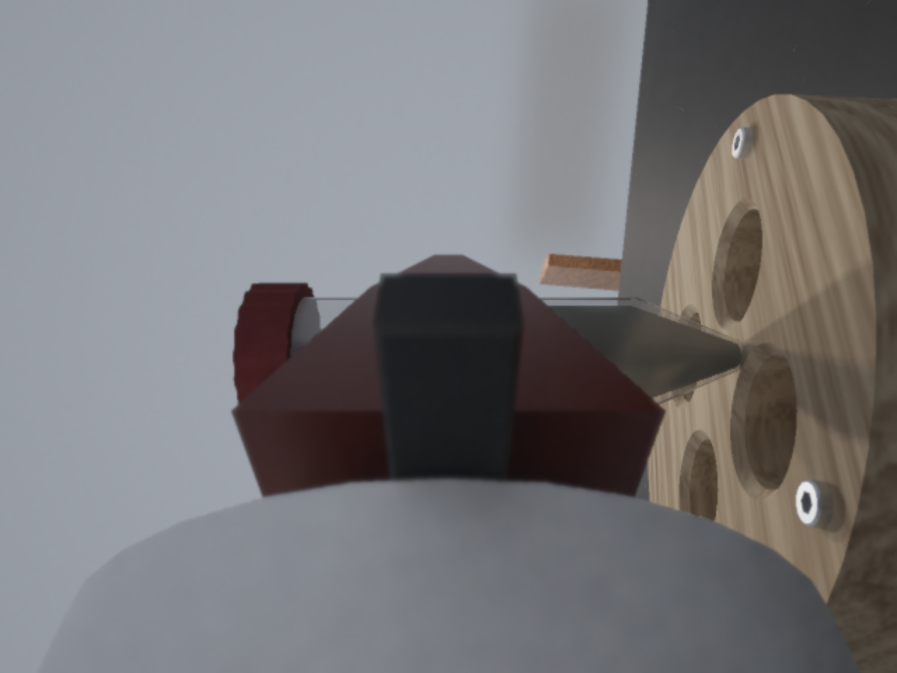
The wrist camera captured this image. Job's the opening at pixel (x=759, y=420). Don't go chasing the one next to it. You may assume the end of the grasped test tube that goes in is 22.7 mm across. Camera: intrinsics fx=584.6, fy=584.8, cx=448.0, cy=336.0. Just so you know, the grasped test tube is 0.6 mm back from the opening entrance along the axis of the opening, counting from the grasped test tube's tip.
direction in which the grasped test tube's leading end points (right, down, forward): [1.00, 0.00, 0.00]
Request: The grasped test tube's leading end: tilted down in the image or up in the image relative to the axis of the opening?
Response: up
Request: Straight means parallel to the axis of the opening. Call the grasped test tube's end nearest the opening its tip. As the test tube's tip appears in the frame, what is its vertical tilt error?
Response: Tip tilted up
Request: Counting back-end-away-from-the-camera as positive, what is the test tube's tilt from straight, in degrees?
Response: -7 degrees
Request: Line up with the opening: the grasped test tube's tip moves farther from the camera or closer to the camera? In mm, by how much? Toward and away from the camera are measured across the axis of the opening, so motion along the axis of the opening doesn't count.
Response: closer, 10.4 mm
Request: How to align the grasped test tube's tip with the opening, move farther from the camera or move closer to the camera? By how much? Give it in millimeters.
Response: closer, 10.4 mm
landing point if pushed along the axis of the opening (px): [742, 355]
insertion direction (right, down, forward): [0.99, 0.10, -0.12]
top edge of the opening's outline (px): [764, 353]
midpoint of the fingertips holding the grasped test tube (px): [448, 338]
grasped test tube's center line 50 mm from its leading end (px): [482, 355]
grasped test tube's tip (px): [739, 355]
